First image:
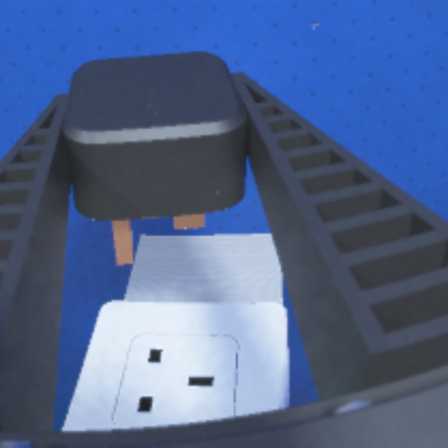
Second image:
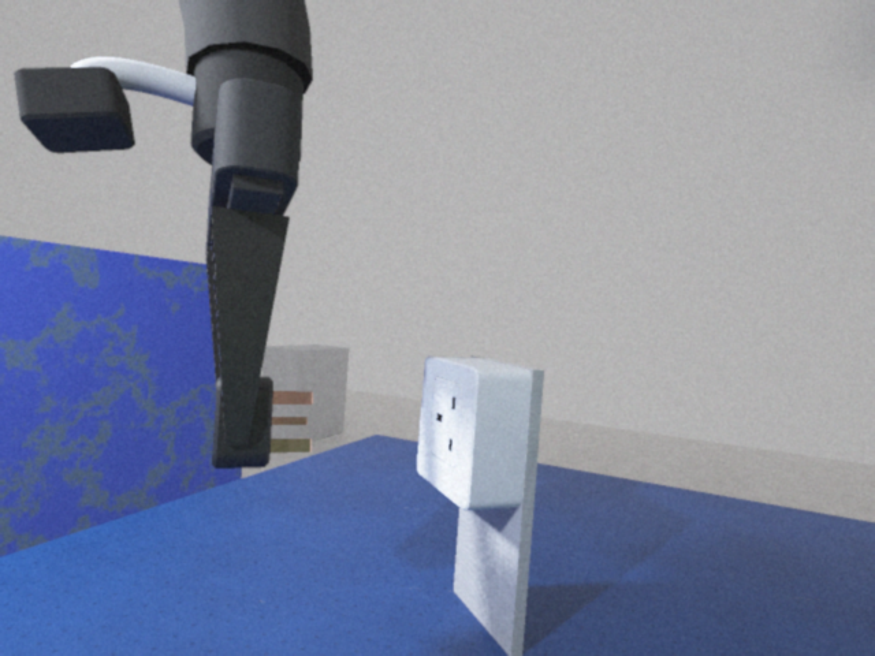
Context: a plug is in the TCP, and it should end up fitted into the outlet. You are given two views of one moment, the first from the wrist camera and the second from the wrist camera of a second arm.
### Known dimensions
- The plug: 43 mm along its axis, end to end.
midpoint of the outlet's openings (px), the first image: (178, 380)
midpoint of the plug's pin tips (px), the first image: (160, 227)
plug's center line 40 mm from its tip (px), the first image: (152, 98)
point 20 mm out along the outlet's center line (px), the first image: (174, 347)
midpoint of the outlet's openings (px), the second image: (444, 420)
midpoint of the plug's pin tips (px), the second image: (308, 421)
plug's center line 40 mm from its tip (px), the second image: (221, 421)
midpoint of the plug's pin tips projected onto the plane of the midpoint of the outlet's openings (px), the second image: (444, 420)
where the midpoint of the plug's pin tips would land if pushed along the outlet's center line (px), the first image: (178, 380)
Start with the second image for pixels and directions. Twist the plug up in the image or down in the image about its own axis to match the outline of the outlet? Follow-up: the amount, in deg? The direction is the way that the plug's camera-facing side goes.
down, 11 degrees
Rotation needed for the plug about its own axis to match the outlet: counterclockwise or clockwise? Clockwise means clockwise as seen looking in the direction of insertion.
clockwise
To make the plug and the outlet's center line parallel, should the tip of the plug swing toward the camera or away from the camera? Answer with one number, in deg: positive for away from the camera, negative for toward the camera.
2
